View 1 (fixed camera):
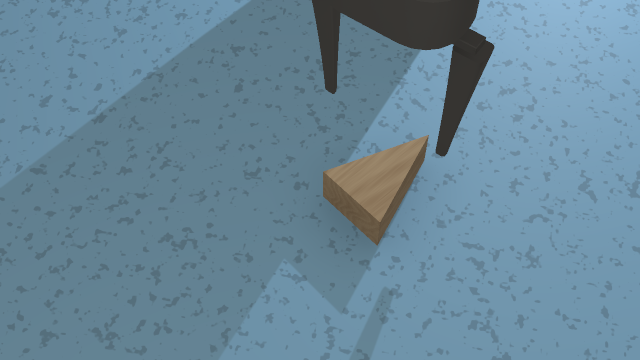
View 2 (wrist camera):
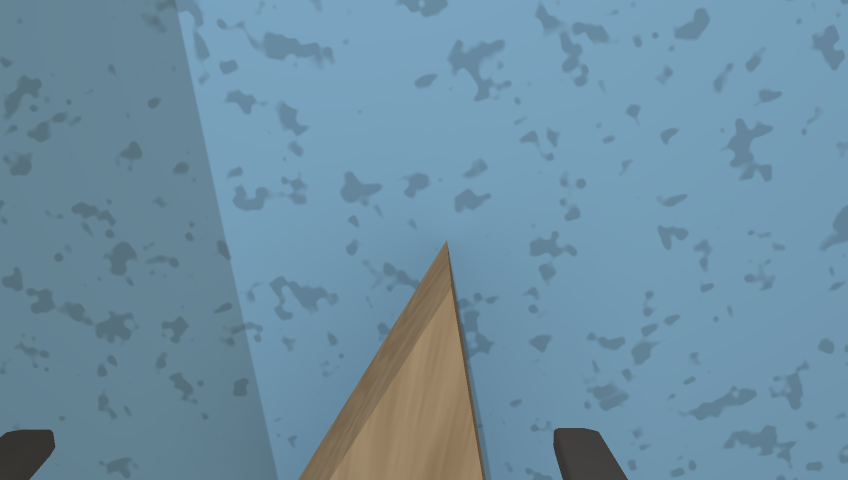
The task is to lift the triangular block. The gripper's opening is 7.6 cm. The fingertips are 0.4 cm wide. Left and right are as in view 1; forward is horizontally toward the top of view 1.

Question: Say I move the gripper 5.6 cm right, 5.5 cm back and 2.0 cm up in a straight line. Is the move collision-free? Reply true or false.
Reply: true
